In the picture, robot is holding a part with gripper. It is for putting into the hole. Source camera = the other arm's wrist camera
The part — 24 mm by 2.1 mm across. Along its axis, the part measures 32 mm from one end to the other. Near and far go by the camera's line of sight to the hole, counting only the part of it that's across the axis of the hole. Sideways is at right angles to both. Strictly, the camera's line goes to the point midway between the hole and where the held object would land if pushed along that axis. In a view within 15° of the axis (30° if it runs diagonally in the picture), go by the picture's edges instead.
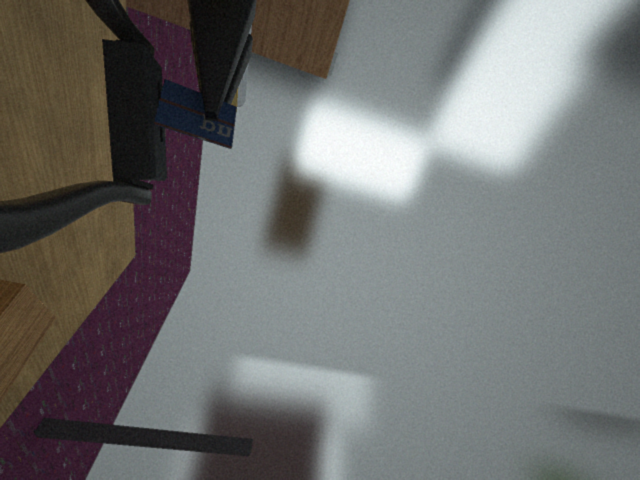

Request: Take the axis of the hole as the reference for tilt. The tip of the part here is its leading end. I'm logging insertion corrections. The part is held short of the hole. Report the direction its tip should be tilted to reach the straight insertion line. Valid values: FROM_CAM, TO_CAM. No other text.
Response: FROM_CAM
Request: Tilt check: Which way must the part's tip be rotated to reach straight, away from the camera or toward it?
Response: The tip must be rotated 11° away from the camera.
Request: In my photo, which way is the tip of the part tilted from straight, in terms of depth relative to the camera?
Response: Toward the camera
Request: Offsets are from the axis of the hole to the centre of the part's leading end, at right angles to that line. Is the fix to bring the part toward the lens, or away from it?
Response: Away from the lens, 5.0 mm.
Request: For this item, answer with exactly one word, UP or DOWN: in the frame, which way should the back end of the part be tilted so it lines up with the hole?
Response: UP
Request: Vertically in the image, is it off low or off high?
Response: High
